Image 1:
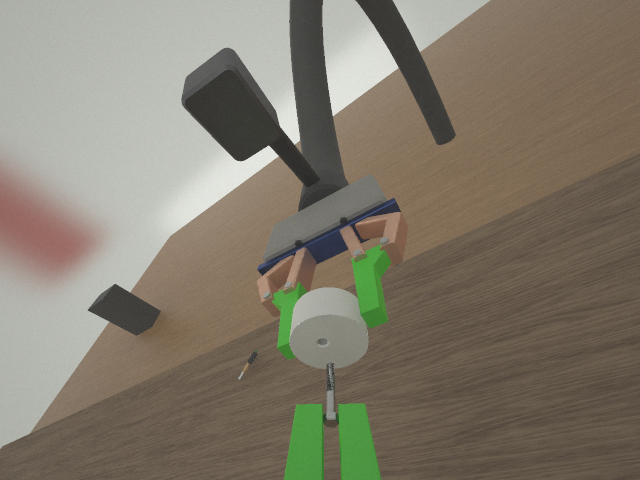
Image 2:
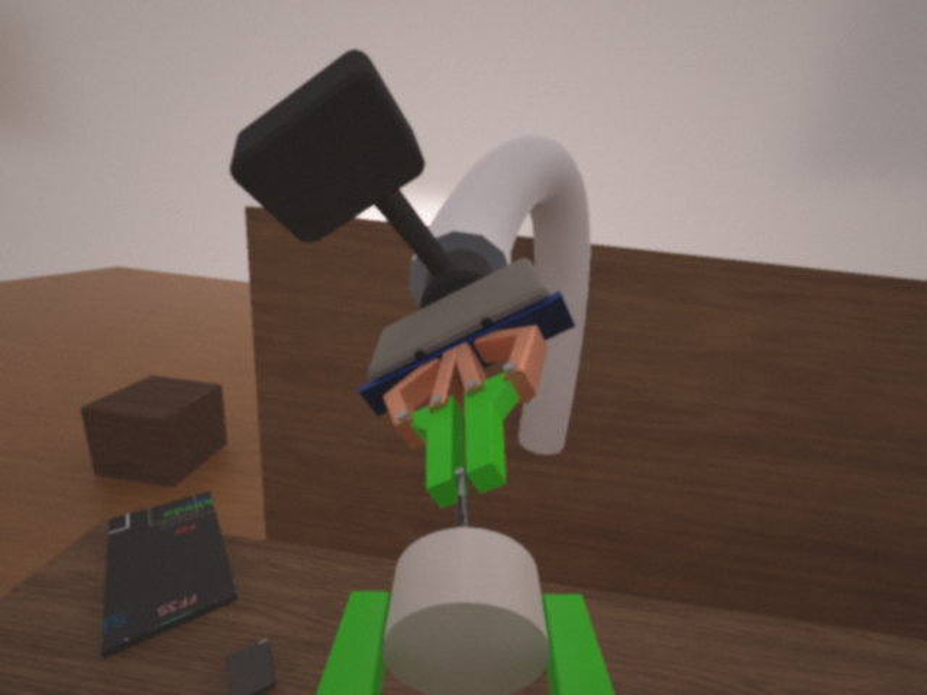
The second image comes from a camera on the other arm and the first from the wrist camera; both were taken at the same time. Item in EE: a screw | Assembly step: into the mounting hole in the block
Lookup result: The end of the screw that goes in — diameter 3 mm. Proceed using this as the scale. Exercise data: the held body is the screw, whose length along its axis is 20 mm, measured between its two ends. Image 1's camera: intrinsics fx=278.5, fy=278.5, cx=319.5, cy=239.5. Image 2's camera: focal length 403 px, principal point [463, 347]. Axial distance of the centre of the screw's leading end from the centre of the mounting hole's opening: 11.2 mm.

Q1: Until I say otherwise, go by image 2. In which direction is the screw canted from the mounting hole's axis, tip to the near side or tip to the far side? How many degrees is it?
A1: Far side, 1°

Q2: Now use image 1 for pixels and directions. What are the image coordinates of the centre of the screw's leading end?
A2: [330, 364]

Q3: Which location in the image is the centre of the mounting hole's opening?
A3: [322, 343]

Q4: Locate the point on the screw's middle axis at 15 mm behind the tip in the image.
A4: [330, 405]

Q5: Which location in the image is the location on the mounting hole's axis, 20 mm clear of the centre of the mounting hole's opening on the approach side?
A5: [322, 390]

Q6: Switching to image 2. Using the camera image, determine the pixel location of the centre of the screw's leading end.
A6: [461, 530]

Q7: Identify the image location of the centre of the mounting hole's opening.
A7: [475, 572]

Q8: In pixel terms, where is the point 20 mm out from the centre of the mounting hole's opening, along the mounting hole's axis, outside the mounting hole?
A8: [474, 504]

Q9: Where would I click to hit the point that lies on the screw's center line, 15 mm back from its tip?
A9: [463, 486]

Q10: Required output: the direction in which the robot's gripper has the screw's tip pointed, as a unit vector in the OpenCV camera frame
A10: [-0.03, 0.43, -0.90]

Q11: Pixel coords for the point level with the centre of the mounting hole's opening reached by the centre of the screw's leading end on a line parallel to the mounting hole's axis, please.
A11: [460, 572]

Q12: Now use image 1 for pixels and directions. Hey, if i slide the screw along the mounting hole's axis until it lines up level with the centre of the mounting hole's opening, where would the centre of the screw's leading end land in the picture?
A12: [329, 339]

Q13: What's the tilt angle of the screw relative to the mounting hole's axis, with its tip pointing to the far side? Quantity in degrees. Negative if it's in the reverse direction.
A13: 0
